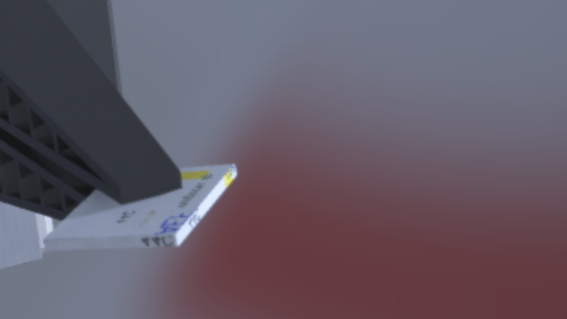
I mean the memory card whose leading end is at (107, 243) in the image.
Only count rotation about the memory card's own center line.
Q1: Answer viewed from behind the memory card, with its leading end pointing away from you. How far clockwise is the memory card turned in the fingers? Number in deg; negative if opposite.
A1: 6
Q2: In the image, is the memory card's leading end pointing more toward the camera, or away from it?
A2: toward
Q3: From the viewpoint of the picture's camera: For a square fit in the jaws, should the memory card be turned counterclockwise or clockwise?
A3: clockwise
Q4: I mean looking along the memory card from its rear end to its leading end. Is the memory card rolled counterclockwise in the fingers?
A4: no
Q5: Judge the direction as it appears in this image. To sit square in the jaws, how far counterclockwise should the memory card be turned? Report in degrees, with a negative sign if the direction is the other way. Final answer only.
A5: -6
